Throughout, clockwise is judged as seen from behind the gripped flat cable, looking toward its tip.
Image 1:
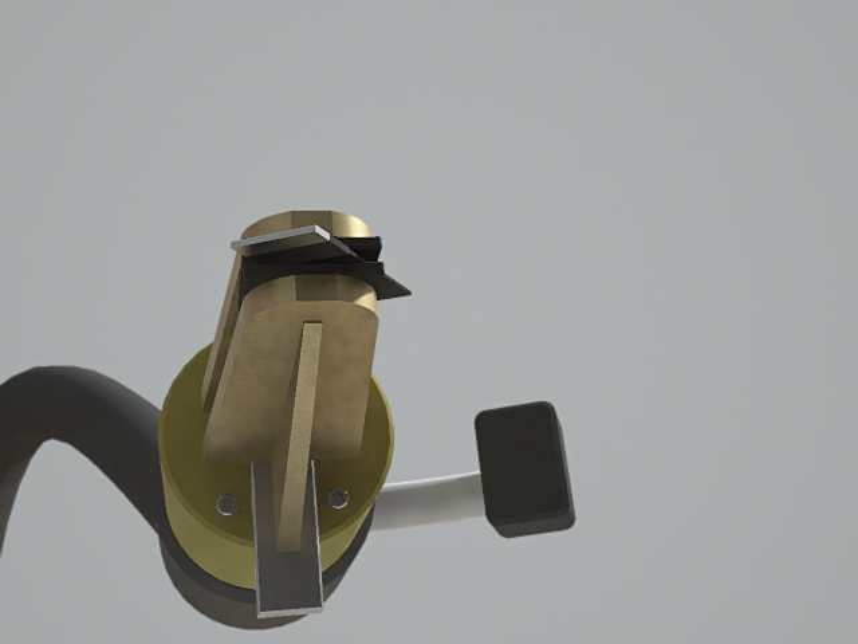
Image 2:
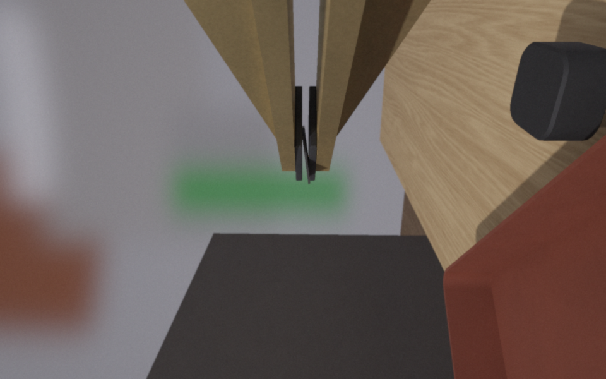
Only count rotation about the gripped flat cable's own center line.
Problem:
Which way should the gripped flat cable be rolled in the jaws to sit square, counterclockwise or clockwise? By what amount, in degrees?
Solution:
7° clockwise

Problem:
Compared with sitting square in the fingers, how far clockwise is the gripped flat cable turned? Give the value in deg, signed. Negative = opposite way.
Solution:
-7

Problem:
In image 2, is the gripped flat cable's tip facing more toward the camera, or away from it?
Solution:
away
